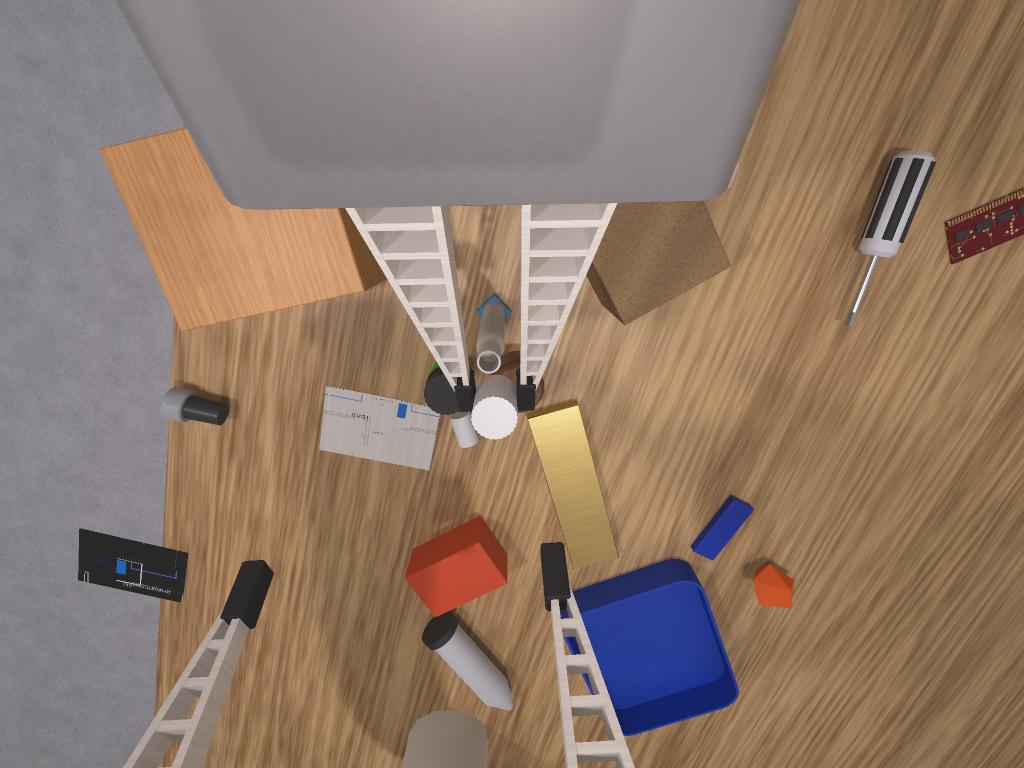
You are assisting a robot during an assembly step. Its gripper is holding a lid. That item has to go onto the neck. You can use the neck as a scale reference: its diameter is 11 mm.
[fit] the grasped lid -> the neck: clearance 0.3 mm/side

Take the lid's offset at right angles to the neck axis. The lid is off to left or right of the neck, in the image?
Right

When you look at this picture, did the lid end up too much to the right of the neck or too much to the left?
right

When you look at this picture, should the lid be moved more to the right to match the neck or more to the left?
left
